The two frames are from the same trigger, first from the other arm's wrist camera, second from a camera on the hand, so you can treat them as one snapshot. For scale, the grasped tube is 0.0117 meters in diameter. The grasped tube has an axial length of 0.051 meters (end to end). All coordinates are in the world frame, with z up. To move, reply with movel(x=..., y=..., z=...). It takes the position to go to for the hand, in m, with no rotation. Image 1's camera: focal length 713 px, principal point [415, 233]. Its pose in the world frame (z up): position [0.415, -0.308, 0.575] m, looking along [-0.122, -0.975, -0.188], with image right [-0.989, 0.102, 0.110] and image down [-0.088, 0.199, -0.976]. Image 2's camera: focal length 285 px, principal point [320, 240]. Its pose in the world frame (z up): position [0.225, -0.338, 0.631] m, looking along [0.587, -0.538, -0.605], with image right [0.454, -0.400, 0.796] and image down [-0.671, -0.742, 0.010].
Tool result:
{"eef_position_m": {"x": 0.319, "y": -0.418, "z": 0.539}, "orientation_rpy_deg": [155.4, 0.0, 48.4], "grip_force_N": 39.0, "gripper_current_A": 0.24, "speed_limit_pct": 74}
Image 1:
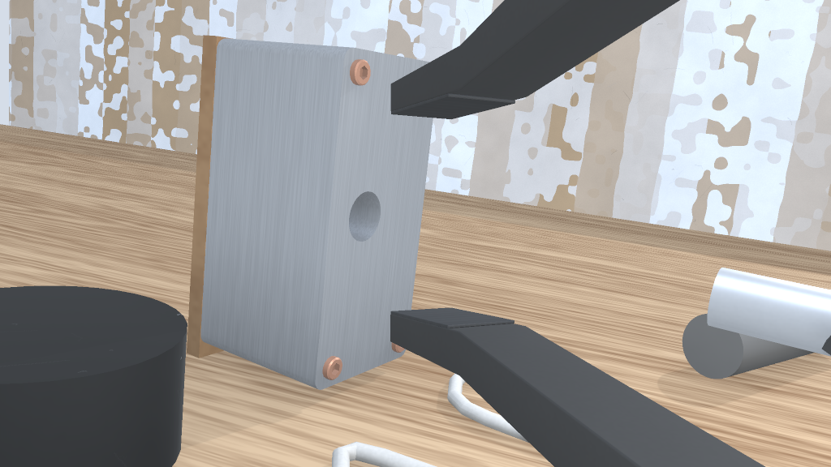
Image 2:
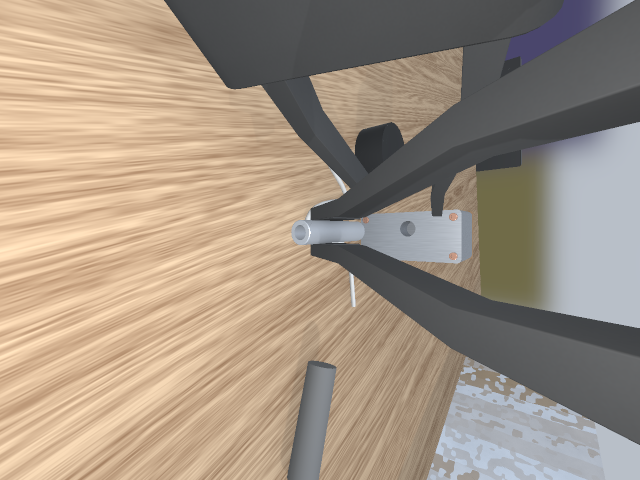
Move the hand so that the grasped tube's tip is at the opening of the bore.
movel(x=0.386, y=-0.473, z=0.539)
